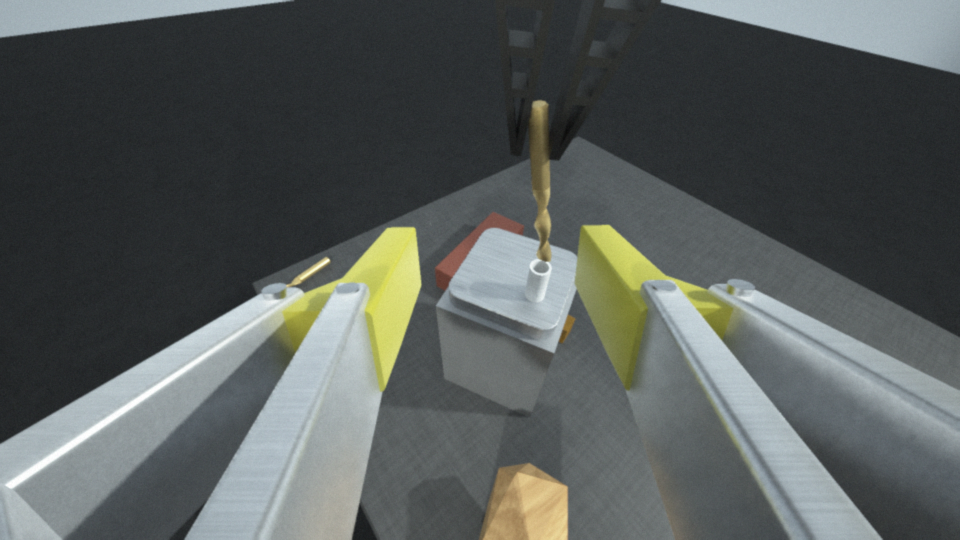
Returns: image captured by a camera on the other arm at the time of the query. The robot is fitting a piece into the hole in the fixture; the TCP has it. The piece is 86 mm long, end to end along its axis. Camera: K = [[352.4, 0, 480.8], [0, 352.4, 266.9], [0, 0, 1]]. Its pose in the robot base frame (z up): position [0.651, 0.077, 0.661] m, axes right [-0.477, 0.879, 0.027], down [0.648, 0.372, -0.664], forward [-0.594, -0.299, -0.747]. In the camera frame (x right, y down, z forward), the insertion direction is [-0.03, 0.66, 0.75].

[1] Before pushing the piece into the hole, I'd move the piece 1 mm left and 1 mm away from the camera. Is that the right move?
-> Not yet. Swing the piece's top 11.0° right, pivoting on its bottom. Then make that move, and slide it straight in.
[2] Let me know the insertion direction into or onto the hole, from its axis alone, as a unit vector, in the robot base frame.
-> [0.00, 0.00, -1.00]
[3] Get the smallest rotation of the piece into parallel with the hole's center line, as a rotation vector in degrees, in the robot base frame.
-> [-11, -2, 0]
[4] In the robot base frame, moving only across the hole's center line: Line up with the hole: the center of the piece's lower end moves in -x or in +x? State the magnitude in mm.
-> -x, 1 mm
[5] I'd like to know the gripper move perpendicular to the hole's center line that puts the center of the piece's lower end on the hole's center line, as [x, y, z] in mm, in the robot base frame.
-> [-0.6, -0.9, 0.0]
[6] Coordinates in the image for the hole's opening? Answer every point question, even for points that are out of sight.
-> (540, 267)
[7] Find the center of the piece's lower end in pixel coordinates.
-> (543, 258)
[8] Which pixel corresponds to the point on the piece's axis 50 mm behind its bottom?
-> (540, 182)
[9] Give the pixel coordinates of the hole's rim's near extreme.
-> (539, 273)
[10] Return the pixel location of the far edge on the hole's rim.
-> (542, 261)
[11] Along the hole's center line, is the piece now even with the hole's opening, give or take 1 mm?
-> No
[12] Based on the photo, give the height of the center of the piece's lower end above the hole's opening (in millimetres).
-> 8 mm
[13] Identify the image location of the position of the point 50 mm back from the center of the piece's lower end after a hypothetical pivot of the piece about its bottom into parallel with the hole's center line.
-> (561, 185)
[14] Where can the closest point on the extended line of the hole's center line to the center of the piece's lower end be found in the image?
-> (542, 257)
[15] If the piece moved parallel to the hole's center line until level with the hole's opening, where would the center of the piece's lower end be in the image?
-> (541, 268)
